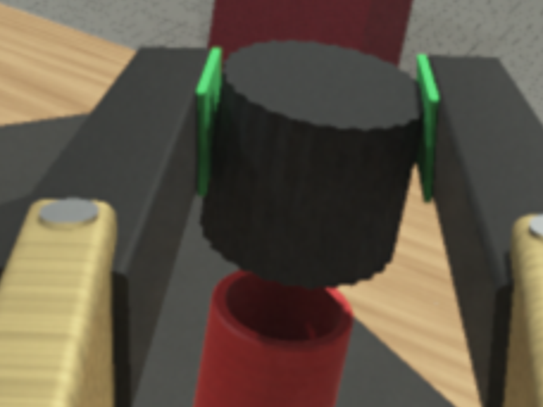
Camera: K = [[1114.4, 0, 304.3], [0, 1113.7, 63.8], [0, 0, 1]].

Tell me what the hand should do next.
It's lined up and straight, so guide it straight on.
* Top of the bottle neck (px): (283, 304)
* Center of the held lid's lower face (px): (297, 231)
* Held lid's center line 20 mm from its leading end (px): (324, 89)
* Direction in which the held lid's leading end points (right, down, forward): [-0.16, 0.91, 0.38]
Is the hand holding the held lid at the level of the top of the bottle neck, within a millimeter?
No
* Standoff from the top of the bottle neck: 11 mm
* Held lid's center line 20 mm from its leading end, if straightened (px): (325, 89)
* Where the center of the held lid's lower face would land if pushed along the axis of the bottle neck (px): (283, 304)
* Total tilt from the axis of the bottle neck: 0.4°
